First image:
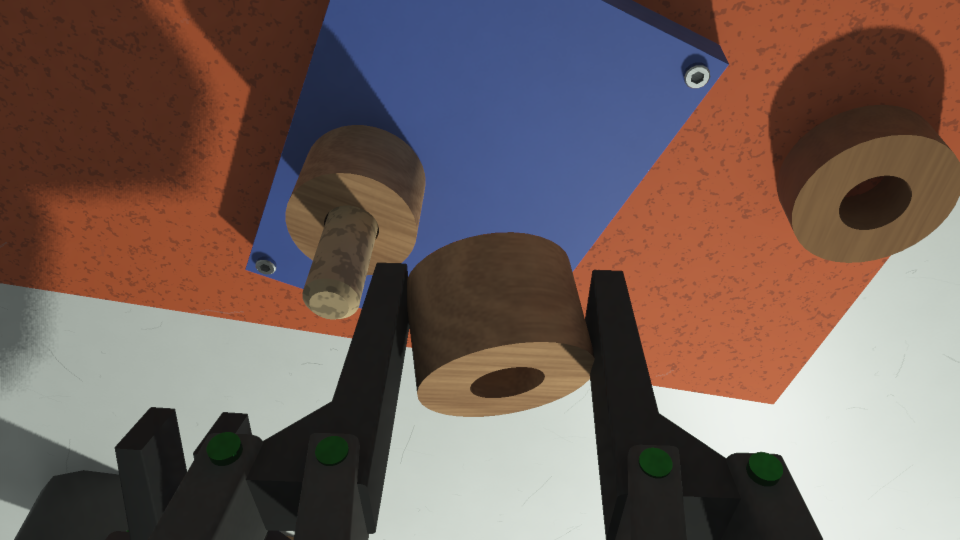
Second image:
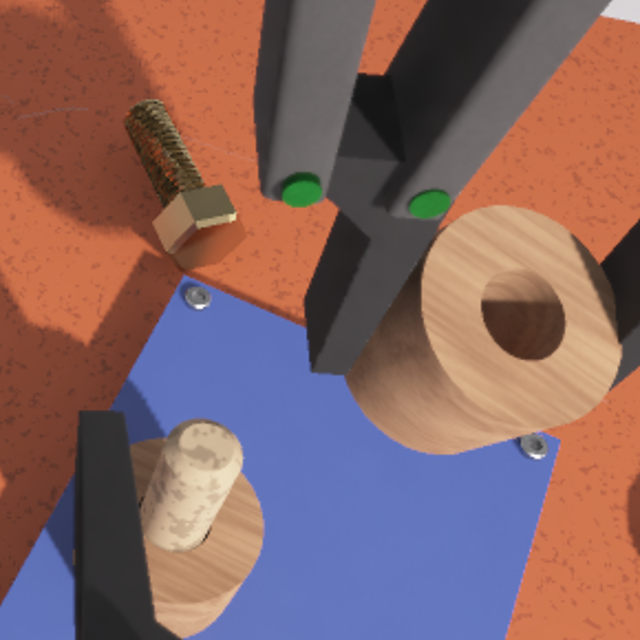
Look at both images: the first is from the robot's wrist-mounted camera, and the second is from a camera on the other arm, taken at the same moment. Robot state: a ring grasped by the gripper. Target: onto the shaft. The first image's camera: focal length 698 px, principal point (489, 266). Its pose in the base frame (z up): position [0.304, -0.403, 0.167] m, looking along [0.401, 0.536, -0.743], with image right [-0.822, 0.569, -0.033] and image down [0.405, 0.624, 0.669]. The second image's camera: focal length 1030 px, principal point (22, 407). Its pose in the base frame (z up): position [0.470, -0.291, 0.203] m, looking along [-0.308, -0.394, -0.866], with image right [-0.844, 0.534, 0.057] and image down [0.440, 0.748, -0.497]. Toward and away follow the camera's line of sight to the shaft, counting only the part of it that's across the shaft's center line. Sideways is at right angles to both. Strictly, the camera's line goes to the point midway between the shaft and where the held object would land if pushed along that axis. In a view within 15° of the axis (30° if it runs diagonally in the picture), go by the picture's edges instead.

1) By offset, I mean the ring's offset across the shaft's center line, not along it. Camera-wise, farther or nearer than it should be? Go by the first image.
Nearer

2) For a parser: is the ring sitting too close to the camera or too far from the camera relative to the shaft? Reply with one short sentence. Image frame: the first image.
It is too close to the camera.

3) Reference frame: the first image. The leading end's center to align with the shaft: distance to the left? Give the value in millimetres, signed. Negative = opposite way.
31.3

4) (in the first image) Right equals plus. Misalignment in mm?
31.3 mm

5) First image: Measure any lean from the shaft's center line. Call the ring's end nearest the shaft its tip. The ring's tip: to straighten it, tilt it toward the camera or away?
Away, by 14°.

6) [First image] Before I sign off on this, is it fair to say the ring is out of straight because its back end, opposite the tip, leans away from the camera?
Yes
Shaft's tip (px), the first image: (329, 305)
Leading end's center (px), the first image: (488, 279)
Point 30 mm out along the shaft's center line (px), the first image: (296, 419)
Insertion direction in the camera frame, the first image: [0.03, -0.67, 0.74]
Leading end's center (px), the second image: (428, 355)
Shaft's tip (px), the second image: (206, 447)
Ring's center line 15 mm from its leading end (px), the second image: (490, 328)
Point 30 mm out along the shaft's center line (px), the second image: (254, 342)
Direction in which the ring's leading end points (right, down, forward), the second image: [-0.23, 0.21, 0.95]
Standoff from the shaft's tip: 7.0 mm
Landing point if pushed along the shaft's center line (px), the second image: (412, 377)
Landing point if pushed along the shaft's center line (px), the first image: (489, 256)

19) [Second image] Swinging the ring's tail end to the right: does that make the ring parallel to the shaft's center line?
No

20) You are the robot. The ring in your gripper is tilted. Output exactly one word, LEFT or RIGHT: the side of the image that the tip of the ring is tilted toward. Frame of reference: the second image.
LEFT
